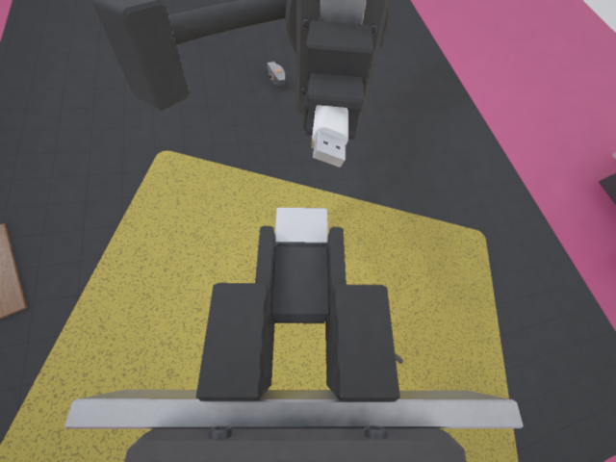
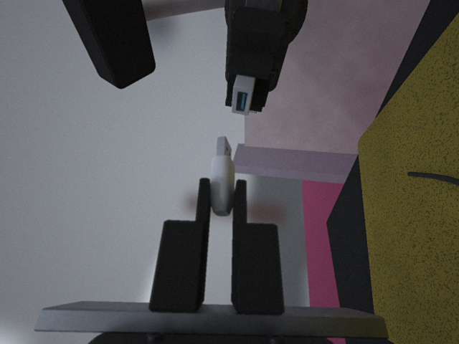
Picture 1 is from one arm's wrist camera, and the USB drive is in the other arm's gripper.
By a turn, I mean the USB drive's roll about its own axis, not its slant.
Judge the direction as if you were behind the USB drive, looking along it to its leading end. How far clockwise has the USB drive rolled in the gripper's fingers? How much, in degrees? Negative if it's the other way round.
-18
